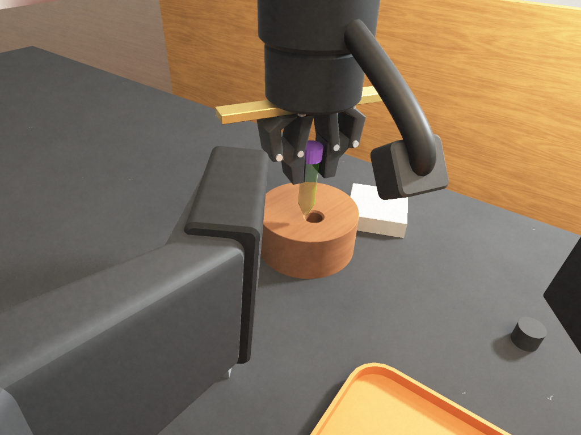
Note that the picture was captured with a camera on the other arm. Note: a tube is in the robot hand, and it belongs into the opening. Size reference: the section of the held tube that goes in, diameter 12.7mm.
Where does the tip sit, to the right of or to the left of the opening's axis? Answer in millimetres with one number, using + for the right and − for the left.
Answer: -7
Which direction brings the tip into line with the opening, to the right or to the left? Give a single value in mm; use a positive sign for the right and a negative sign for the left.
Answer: 7
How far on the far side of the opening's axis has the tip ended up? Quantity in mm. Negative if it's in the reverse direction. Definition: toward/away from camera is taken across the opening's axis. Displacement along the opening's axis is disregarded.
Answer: -9
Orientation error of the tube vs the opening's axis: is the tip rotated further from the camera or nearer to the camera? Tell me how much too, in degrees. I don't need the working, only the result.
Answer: 1° further
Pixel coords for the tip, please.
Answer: (305, 214)
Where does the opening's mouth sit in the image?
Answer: (313, 216)
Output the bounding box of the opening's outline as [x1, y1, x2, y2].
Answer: [304, 211, 322, 221]
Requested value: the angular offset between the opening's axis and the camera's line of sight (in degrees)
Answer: 53
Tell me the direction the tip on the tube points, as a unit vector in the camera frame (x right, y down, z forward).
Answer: [-0.04, 0.78, 0.62]
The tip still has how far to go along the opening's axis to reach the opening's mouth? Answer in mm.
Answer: 8 mm
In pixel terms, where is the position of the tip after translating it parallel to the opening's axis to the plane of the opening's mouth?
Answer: (304, 222)
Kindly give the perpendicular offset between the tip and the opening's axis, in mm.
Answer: 11
